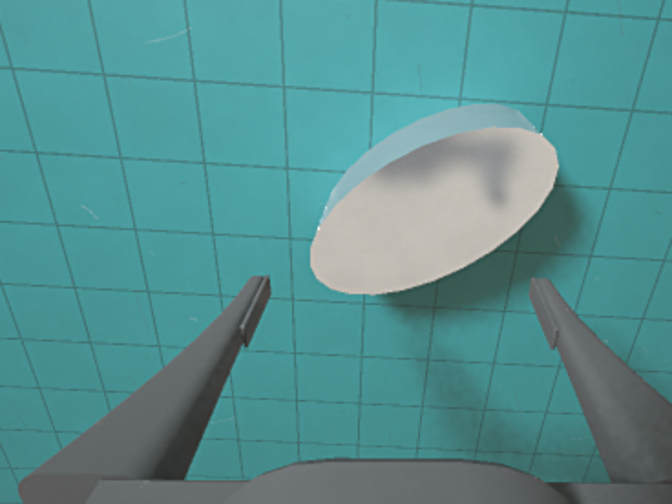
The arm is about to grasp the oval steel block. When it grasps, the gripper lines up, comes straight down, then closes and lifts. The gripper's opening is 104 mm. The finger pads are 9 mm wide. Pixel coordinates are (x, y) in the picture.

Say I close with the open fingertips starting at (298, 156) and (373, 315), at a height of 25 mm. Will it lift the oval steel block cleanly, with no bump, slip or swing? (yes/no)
no
